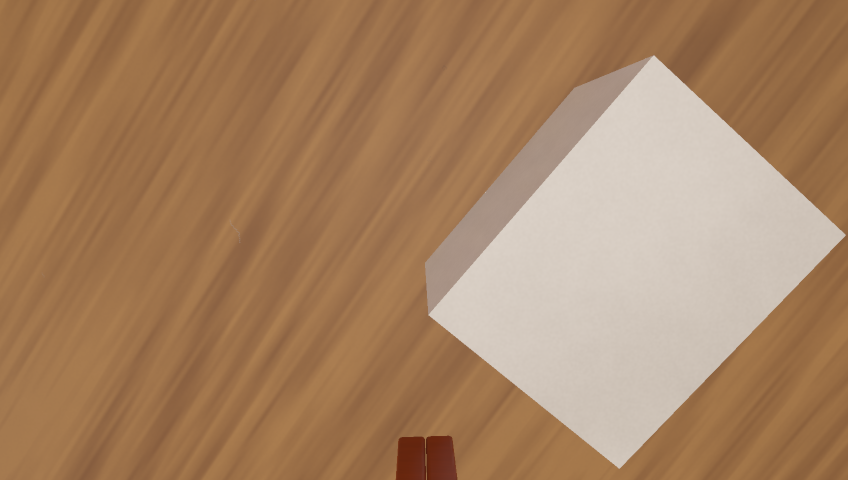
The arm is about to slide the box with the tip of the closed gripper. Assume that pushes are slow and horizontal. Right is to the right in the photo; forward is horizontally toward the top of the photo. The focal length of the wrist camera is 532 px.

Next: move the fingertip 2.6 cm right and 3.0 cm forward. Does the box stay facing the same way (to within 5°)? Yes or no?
Yes

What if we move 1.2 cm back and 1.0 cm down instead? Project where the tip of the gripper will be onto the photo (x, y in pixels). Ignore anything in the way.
[425, 478]

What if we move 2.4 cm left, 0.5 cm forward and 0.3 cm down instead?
[326, 434]

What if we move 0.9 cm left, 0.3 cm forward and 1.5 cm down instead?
[390, 416]
